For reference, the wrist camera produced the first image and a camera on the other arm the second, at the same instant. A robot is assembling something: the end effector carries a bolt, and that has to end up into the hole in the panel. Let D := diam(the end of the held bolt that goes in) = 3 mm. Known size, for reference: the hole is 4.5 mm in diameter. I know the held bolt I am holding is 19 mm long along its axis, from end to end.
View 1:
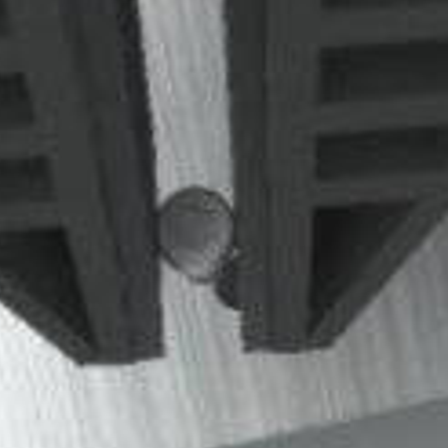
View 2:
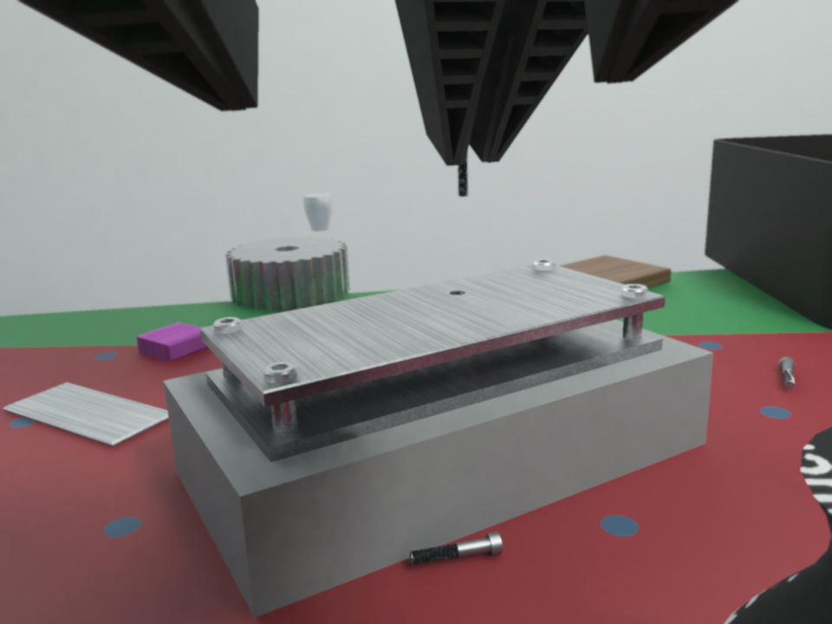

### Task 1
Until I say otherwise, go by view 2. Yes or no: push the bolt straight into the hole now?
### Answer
No. Shift the bolt 2.1 mm left and 1.7 mm toward the camera. Then guide it straight in.
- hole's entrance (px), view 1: (240, 283)
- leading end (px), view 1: (202, 263)
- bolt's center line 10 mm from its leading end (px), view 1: (198, 247)
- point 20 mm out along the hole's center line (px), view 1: (240, 259)
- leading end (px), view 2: (463, 196)
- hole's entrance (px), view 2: (457, 293)
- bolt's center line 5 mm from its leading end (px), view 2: (462, 177)
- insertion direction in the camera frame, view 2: [0.04, 0.96, 0.29]
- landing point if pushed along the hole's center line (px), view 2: (464, 291)
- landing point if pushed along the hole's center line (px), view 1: (209, 294)
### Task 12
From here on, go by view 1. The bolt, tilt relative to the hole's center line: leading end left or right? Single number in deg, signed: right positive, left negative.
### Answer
0.0
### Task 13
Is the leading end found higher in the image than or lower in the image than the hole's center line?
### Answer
lower
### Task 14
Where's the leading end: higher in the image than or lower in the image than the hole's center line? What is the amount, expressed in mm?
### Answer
0.9 mm lower
